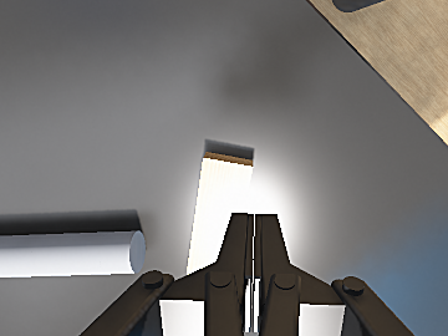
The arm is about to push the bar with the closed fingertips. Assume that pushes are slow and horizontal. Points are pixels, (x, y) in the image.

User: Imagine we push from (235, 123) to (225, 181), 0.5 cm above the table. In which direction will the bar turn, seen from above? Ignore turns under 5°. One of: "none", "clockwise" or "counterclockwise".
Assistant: none
